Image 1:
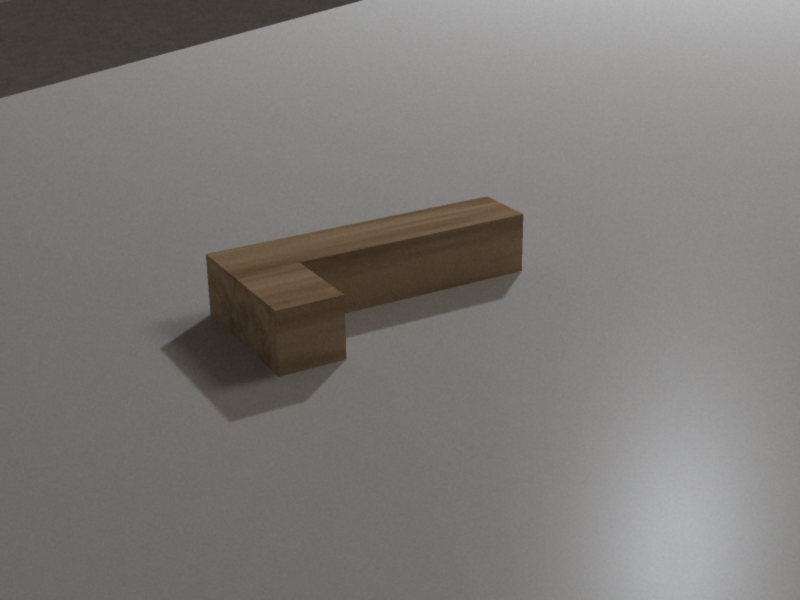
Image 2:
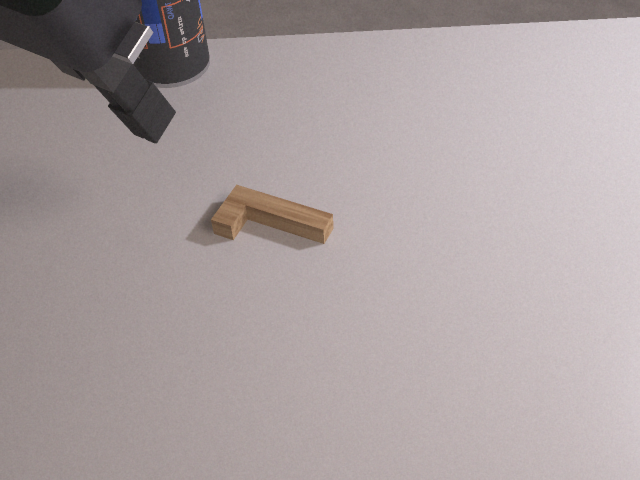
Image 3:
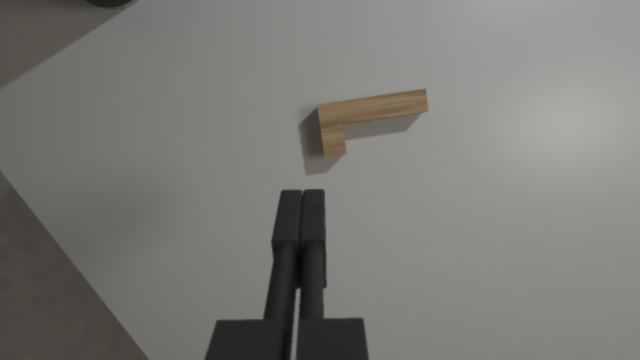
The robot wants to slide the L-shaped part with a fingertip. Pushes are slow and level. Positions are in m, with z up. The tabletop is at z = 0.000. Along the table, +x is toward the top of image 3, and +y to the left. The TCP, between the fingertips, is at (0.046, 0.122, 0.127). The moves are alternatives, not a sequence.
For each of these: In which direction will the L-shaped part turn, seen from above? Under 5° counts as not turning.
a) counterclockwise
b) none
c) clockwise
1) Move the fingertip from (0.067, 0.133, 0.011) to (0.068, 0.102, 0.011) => a
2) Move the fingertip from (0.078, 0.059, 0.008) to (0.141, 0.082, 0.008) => a
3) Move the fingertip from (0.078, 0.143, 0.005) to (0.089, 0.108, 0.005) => b
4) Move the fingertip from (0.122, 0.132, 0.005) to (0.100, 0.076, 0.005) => a
